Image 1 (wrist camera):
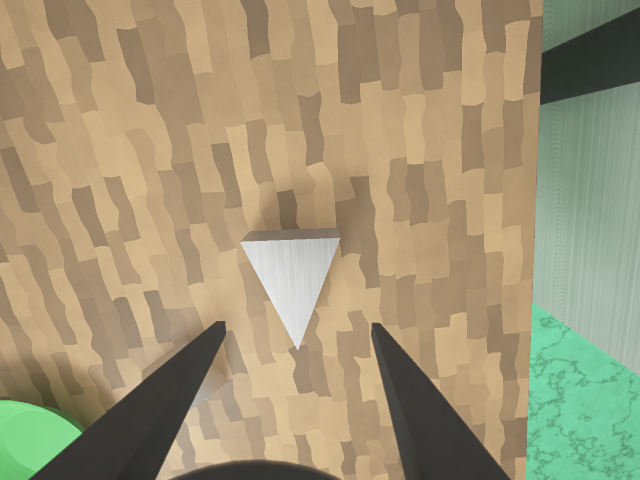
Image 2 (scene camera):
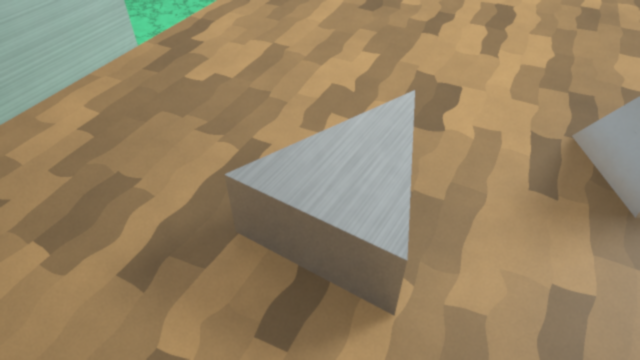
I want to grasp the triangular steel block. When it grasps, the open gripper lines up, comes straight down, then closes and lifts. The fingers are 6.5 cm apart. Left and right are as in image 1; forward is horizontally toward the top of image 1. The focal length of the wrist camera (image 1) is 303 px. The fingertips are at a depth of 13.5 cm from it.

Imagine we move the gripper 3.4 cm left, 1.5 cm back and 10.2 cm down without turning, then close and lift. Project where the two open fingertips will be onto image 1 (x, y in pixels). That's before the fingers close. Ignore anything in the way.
(223, 273) and (306, 274)

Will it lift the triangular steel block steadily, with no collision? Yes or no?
No
